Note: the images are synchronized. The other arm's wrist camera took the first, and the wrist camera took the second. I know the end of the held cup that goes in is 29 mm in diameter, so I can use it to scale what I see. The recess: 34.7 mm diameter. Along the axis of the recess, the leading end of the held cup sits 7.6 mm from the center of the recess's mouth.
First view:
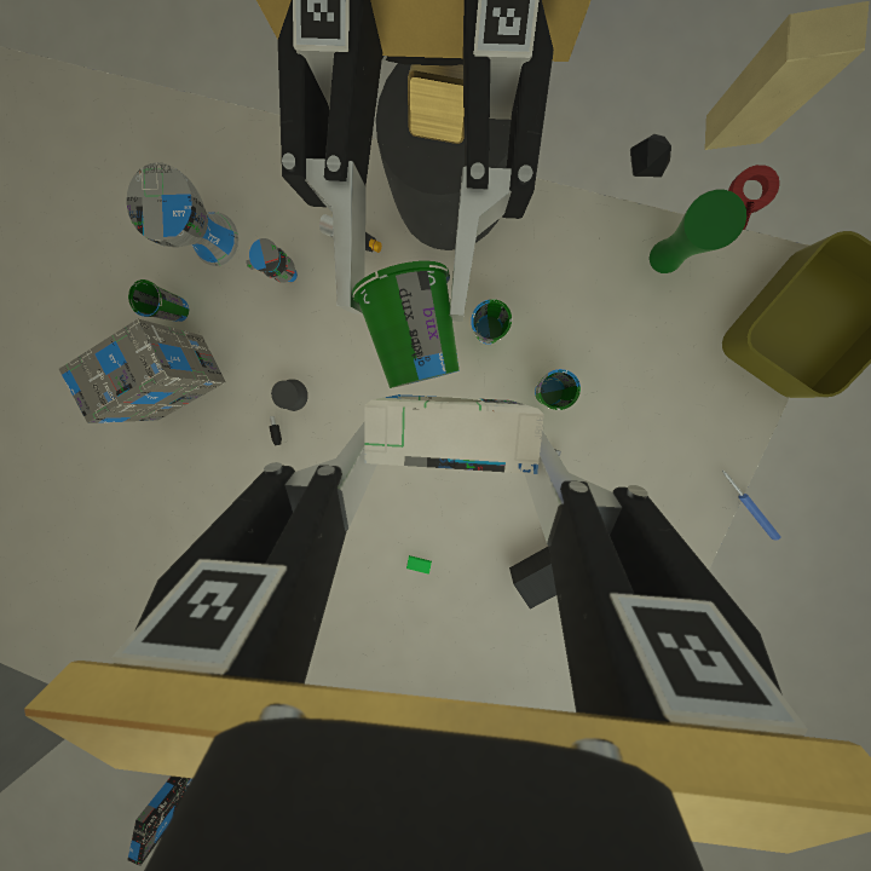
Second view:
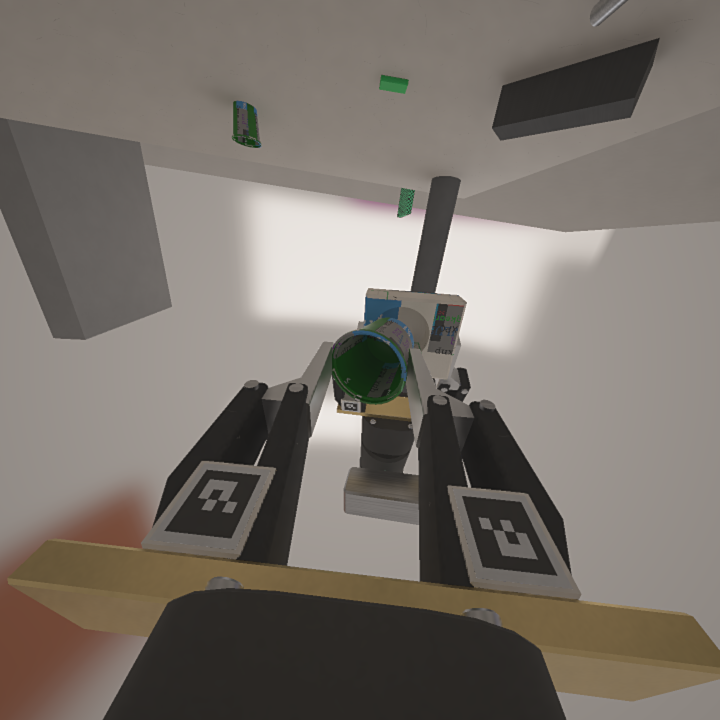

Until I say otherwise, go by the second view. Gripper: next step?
Tilt the held cup's back end 16.4° right, pivoting on its leading end. Move the held cup 6.6 mm right. Then slide it straight in.
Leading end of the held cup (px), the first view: (424, 379)
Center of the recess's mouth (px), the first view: (439, 398)
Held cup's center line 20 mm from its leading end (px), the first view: (412, 329)
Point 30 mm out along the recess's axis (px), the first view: (443, 323)
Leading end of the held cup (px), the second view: (389, 341)
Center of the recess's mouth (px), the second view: (400, 335)
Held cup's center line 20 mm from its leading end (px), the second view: (377, 355)
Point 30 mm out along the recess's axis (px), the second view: (402, 356)
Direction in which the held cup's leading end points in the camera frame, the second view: [0.39, -0.41, 0.82]
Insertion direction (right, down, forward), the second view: [0.11, -0.45, 0.89]
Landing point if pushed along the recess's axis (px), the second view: (389, 337)
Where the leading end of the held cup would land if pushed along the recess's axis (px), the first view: (423, 398)
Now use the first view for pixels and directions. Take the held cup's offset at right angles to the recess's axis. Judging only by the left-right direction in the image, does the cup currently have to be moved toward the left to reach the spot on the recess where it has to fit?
No
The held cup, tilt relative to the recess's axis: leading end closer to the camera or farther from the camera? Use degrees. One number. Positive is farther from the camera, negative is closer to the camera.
-0.7
